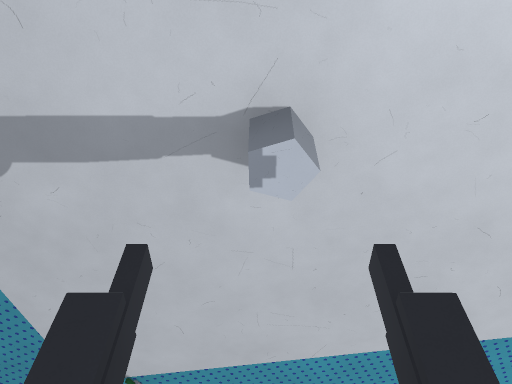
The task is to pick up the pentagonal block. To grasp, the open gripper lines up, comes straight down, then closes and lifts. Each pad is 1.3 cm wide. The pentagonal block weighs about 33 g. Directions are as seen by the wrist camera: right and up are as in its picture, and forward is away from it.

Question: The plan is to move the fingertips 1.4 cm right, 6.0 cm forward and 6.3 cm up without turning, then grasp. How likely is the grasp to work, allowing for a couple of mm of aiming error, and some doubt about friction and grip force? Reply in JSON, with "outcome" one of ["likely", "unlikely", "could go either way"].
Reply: {"outcome": "likely"}

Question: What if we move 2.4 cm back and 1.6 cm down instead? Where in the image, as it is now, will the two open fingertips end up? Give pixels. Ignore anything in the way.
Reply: [132, 314] and [391, 314]

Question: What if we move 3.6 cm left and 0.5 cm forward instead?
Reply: [63, 253] and [275, 253]

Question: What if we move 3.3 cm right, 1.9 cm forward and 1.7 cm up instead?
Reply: [239, 209] and [435, 209]

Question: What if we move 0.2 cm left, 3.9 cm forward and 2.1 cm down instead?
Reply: [166, 287] and [343, 287]

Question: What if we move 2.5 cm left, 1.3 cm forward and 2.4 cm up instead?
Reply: [98, 192] and [301, 192]

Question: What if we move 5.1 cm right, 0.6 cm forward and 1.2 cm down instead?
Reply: [280, 282] and [492, 282]

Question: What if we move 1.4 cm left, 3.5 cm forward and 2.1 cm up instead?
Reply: [141, 200] and [320, 200]

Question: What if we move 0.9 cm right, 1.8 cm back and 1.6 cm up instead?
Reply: [163, 216] and [412, 215]
